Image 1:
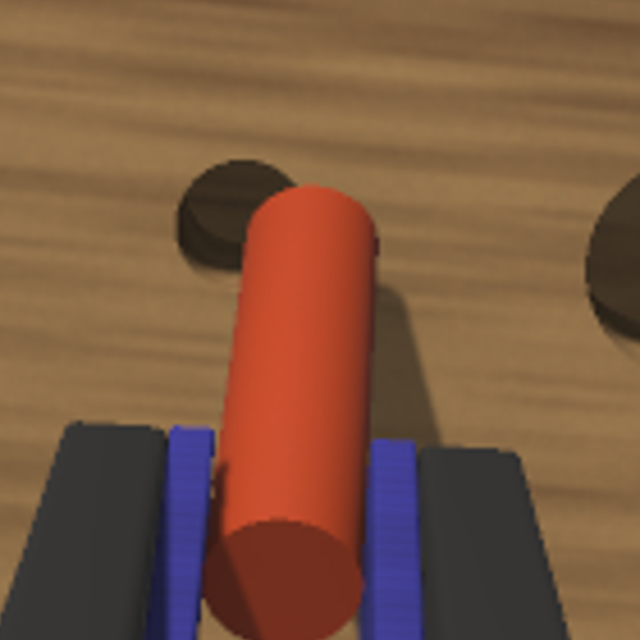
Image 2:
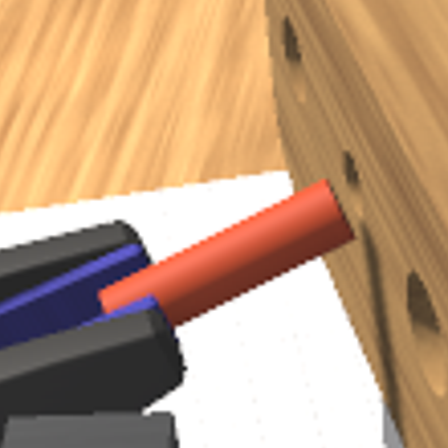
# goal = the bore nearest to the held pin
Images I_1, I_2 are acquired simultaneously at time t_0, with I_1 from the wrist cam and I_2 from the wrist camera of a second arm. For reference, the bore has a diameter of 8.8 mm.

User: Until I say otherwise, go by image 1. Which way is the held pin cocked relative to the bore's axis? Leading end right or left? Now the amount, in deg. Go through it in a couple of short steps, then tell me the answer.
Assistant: Leading end at [312, 242]
30 mm back along its center line: [284, 557]
If it were straight, that would be at [318, 385]
The difference has a component of 35.0 px left
At about 18.91 px/mm, that's 35.0 / 18.91 = 1.9 mm
Its tail end leans asin(1.9 / 30) = 4° that way, so its leading end points right
Answer: 4 degrees right
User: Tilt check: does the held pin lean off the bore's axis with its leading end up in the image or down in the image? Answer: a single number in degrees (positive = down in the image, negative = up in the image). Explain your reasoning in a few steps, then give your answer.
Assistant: Leading end at [312, 242]
30 mm back along its center line: [284, 557]
If it were straight, that would be at [318, 385]
The difference has a component of 182.7 px down in the image
At about 18.52 px/mm, that's 182.7 / 18.52 = 9.9 mm
Its tail end leans asin(9.9 / 30) = 19° that way, so its leading end points up in the image
Answer: -19
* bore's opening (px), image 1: [242, 226]
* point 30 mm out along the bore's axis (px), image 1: [233, 362]
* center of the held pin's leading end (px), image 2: [341, 208]
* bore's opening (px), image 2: [353, 183]
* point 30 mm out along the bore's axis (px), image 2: [123, 233]
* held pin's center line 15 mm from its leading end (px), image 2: [235, 261]
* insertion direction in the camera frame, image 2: [0.96, -0.23, 0.18]
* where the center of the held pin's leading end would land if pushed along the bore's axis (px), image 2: [363, 203]
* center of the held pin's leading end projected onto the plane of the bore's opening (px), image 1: [312, 231]
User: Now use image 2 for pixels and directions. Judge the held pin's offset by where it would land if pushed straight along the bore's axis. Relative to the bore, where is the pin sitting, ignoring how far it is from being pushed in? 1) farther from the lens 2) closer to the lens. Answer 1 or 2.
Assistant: 2
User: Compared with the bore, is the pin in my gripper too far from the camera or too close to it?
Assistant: It's too close to the camera.
